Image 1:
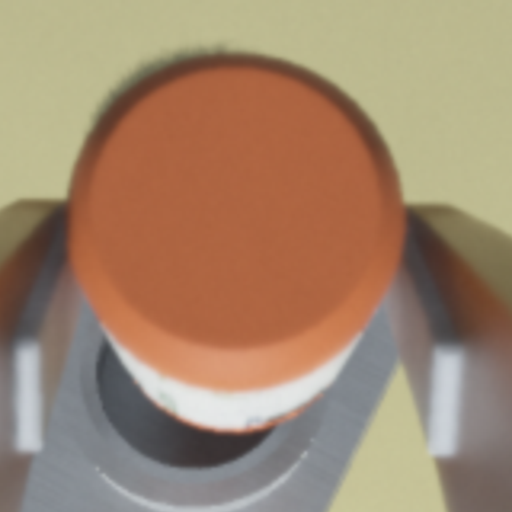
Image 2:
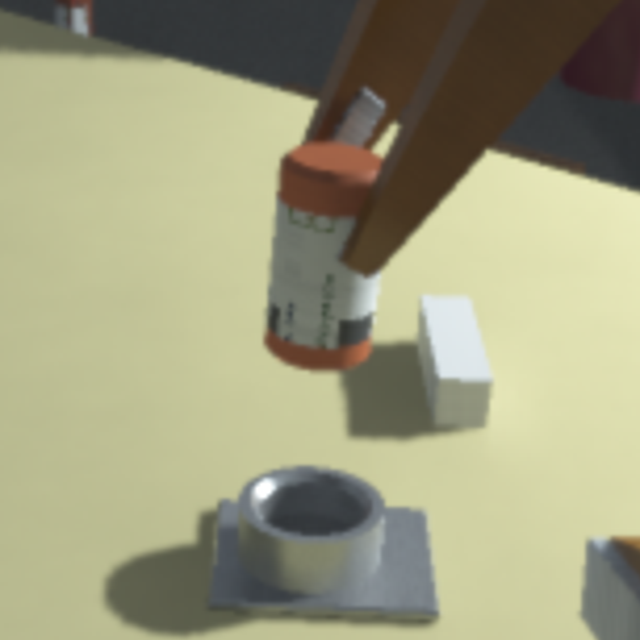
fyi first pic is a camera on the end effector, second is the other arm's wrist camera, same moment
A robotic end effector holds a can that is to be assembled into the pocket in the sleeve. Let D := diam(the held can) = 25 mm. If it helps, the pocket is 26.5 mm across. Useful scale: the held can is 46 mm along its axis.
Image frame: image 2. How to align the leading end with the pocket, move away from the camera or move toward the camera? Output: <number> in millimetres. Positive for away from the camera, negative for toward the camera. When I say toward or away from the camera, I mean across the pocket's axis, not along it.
-4.8

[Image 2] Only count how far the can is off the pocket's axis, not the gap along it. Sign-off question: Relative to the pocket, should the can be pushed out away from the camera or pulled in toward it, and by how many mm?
In toward the camera, 4.8 mm

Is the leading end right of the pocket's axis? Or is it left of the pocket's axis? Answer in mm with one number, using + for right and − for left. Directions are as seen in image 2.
-1.3

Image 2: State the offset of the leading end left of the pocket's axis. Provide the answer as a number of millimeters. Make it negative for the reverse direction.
+1.3

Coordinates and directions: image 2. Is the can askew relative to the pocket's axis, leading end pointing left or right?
Left

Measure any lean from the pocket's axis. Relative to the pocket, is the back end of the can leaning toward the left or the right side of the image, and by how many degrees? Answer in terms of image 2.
Toward the right side, 3 degrees

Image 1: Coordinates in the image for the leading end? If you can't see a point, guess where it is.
(234, 313)

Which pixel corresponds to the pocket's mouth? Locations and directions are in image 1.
(194, 367)

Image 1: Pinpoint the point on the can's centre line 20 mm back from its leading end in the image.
(234, 277)

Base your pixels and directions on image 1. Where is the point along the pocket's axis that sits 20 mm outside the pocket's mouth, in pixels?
(191, 337)

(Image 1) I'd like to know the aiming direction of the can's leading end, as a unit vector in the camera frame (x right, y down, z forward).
[-0.01, 0.21, 0.98]

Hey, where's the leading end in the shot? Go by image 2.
(316, 352)

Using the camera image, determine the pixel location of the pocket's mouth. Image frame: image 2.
(311, 502)

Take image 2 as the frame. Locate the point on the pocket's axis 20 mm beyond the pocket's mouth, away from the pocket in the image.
(316, 432)

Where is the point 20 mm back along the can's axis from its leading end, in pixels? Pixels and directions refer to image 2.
(325, 272)

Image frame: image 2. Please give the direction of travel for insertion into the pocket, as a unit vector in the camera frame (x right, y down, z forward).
[-0.04, 0.82, 0.57]

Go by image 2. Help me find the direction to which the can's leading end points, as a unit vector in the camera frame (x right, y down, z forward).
[-0.09, 0.82, 0.56]

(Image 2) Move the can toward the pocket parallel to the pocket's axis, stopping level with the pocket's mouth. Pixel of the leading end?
(307, 492)

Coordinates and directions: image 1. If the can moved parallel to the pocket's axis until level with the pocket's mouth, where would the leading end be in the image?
(231, 376)
